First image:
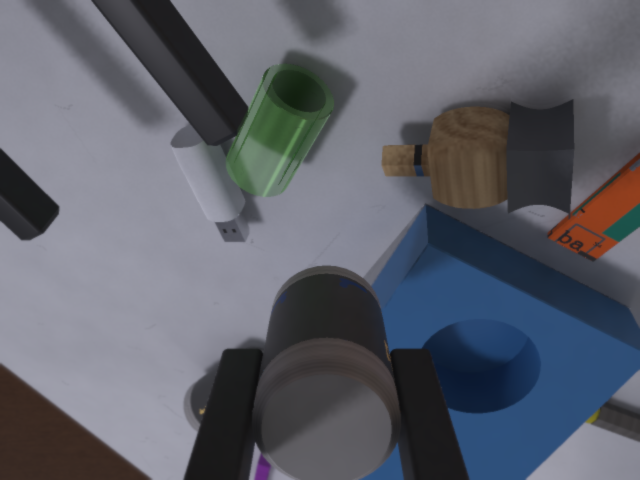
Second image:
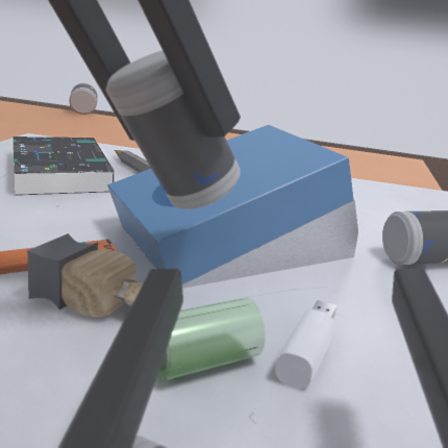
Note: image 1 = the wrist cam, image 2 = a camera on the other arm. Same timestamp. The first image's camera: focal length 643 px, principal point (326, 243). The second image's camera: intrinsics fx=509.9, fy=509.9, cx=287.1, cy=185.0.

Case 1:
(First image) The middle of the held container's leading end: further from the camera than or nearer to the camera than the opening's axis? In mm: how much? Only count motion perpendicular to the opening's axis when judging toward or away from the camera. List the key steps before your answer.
The first image: leading end at (326, 313), opening at (477, 368)
The second image: leading end at (207, 188), opening at (190, 186)
Let g be the gap along the axis, d the offset away from the first image's camera, and s the offset to the right in the first image
s ≈ -41.9 mm
In the first image it looks -17.8 mm out along the axis: 0.65 g + 0.75 d + 0.12 s = -17.8
In the second image it looks -2.2 mm out along the axis: 0.91 g + 0.3 d + 0.28 s = -2.2
Solving: g = 22.5 mm, d = -36.6 mm
So: Nearer, 36.6 mm
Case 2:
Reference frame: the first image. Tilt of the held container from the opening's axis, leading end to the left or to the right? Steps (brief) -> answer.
Leading end at (326, 313)
30 mm back along its center line: (326, 374)
If it were straight, that would be at (312, 394)
The difference has a component of 15.8 px to the right
At about 4.6 px/mm, that's 15.8 / 4.6 = 3.4 mm
Its back end leans asin(3.4 / 30) = 7° that way, so its leading end points to the left
So: Left
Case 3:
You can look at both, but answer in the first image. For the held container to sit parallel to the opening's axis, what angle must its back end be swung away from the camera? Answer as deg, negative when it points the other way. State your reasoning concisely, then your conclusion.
If it were straight, the held container would be seen about 36° from end-on
It's seen about 26° from end-on
Its back end leans 36 - 26 = 10° nearer to the camera, so its leading end points further from the camera
So: +10
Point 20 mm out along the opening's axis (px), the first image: (484, 415)
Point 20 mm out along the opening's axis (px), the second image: (180, 149)
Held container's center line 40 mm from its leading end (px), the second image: (157, 93)
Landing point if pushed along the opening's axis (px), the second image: (220, 239)
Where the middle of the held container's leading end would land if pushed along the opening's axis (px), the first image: (334, 266)
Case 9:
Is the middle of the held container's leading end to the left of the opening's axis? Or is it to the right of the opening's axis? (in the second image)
Right
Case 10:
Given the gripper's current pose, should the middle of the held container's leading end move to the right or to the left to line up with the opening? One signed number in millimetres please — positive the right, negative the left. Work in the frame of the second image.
-6.6
